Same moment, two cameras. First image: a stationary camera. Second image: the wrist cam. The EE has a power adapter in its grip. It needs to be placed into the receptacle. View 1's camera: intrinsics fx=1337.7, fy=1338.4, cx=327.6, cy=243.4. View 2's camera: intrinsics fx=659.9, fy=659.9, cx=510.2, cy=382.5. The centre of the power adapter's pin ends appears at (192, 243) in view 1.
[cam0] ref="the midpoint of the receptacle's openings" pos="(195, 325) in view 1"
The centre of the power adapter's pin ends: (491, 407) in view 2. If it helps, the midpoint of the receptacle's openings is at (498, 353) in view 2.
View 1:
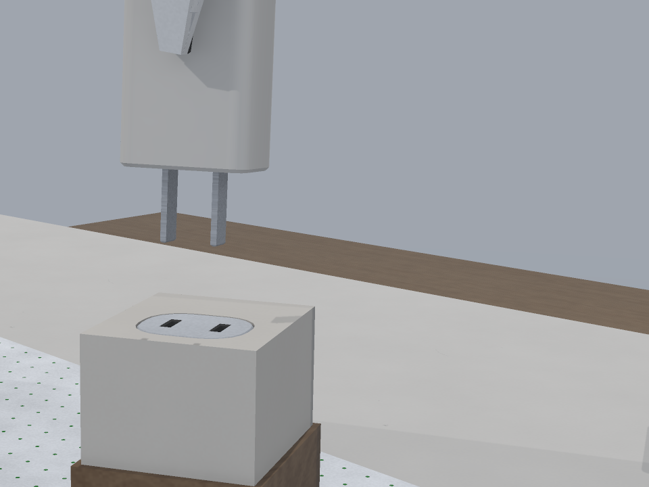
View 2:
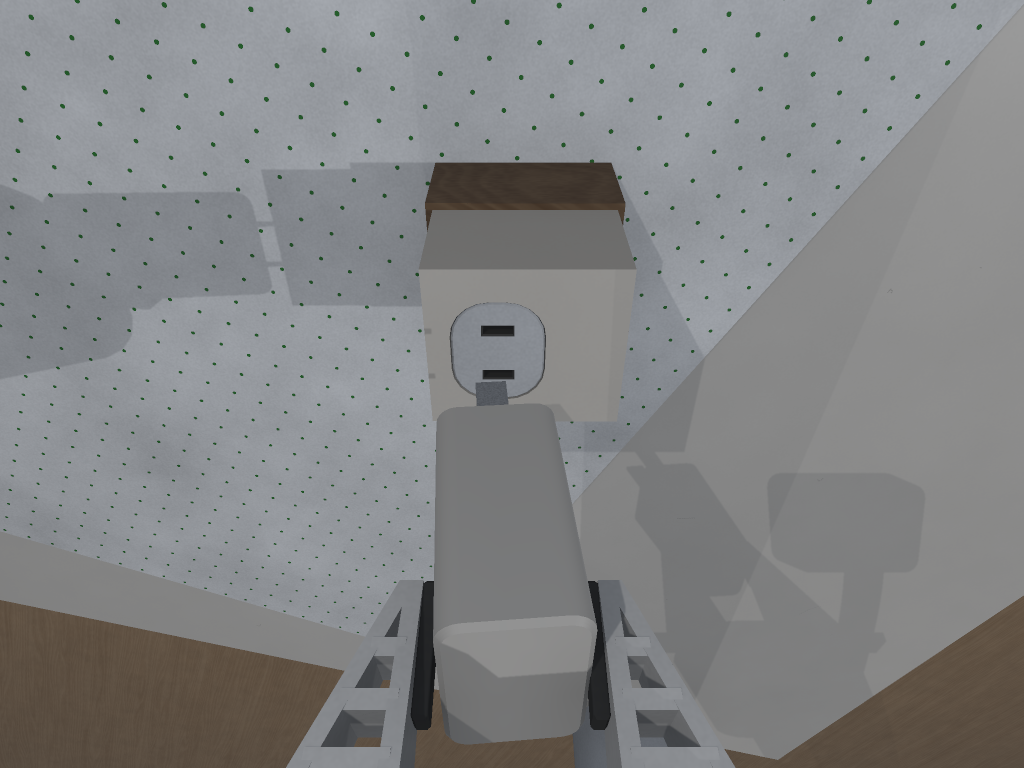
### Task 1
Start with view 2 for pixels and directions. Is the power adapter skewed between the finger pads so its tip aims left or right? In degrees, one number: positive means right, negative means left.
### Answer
-4.5
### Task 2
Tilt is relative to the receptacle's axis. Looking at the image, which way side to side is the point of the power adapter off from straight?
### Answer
Left
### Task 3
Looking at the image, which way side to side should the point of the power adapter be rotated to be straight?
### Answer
Right
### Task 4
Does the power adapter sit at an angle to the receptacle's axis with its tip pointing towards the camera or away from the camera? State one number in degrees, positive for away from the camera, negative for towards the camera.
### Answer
0.2
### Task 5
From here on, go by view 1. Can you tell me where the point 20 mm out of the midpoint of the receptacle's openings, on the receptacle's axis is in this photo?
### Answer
(195, 244)
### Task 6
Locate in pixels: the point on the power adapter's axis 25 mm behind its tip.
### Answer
(196, 138)
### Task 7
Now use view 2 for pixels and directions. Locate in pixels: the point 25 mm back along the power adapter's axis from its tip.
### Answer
(498, 493)
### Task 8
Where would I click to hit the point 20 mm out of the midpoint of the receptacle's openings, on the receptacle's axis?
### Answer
(496, 407)
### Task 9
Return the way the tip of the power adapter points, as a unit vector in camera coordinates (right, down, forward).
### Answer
[-0.08, -0.61, 0.79]
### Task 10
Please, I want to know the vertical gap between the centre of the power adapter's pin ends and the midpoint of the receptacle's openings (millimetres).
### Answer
20.4
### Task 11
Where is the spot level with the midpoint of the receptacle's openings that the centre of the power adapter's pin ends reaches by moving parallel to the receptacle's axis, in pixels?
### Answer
(493, 352)
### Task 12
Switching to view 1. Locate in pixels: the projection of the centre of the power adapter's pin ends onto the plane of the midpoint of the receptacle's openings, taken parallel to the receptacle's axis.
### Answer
(192, 326)
